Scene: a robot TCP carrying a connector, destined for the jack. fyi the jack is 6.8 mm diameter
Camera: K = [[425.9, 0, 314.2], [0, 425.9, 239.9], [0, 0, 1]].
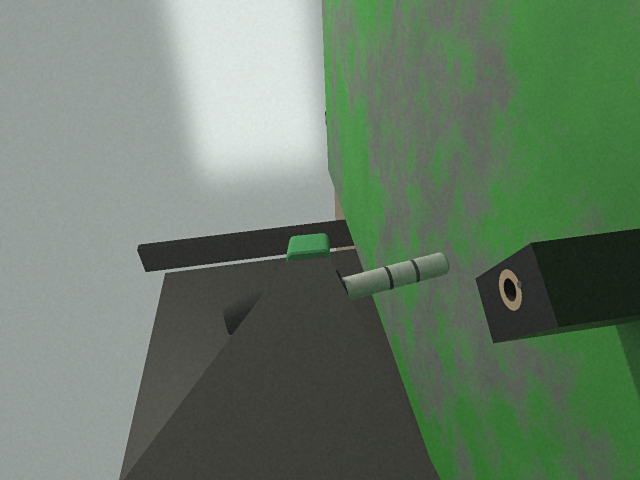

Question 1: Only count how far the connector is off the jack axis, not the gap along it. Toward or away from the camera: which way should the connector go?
Away from the camera

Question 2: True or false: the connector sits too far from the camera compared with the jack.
False

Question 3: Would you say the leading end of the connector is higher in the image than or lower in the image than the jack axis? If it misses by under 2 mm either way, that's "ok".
Higher

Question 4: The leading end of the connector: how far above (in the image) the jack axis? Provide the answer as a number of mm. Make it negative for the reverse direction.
10

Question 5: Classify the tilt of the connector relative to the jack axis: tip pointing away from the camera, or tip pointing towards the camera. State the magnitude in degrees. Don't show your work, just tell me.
Away, 1°

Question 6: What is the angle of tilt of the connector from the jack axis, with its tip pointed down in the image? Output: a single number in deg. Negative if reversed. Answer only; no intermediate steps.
-7

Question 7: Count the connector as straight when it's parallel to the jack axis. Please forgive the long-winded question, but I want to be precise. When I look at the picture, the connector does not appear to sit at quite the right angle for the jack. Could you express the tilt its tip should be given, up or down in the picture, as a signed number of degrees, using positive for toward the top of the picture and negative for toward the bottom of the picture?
-7°

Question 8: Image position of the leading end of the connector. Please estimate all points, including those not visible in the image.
(445, 262)

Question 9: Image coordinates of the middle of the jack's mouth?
(509, 289)

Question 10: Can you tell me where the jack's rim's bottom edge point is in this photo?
(512, 301)

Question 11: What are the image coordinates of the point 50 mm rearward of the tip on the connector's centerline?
(268, 309)

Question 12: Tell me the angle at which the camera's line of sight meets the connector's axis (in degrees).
68°

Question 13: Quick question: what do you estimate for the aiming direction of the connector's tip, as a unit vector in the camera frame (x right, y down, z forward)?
[0.96, -0.24, 0.11]

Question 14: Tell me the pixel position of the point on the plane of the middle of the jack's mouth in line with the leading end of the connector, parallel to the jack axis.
(512, 253)

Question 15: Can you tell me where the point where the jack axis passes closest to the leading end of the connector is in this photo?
(445, 298)
